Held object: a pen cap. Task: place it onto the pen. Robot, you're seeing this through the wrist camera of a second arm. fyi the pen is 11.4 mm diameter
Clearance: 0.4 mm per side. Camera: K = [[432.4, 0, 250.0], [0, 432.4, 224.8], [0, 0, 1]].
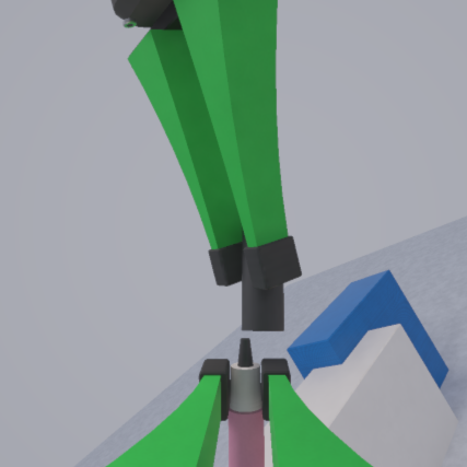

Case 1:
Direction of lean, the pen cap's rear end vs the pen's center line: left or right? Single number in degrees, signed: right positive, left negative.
1.0
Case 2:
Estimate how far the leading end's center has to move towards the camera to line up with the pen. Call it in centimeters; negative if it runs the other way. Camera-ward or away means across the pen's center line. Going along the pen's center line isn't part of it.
0.10
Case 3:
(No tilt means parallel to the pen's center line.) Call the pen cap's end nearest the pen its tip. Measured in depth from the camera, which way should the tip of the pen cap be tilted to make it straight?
Away from the camera
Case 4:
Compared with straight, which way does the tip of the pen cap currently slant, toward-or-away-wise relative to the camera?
Toward the camera
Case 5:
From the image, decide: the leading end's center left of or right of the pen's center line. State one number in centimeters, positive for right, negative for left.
0.63
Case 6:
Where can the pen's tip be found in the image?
(245, 338)
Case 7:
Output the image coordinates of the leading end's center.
(262, 331)
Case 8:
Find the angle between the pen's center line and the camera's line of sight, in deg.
78.8
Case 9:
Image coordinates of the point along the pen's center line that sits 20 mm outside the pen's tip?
(244, 281)
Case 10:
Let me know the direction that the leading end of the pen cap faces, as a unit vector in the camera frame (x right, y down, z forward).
[-0.01, 0.97, -0.24]
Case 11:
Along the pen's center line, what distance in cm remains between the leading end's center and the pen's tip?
0.24 cm
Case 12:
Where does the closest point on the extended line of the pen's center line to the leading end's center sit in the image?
(245, 331)
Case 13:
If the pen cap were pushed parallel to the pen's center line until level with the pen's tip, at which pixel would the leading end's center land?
(263, 337)
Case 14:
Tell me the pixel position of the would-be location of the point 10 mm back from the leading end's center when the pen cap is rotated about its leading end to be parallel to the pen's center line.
(262, 302)
